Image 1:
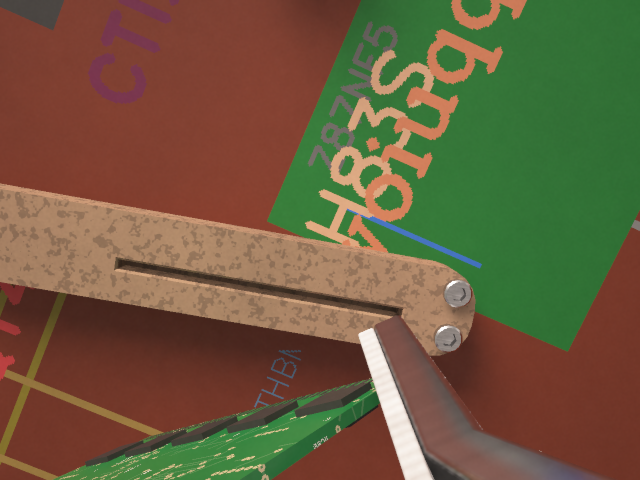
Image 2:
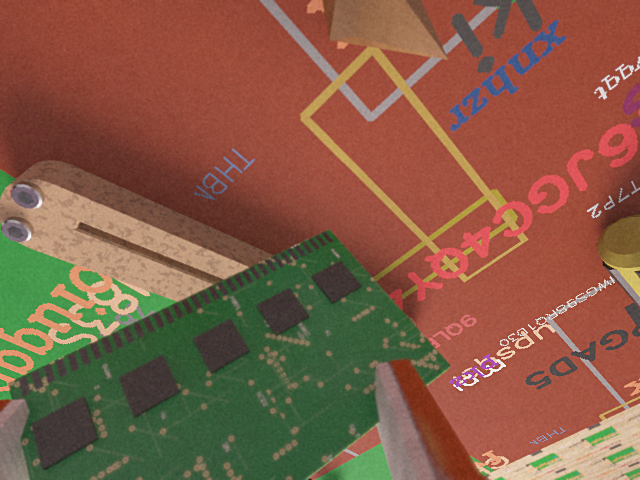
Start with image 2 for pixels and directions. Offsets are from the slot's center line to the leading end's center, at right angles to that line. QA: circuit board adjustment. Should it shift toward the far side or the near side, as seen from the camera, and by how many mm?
Far side, 18 mm

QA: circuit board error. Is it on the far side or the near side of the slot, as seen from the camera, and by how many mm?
Near side, 18 mm

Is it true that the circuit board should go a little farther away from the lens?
Yes

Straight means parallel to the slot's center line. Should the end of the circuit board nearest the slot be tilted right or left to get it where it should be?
right

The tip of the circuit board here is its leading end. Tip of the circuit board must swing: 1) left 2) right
2

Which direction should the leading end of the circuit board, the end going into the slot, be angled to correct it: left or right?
right

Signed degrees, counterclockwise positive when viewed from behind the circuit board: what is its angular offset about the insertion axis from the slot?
+34

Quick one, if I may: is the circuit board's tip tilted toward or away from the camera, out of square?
Toward

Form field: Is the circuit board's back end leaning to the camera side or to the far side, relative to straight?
The back end leans 6° to the far side.

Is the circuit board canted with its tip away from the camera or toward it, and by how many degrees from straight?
Tip toward the camera, 6°
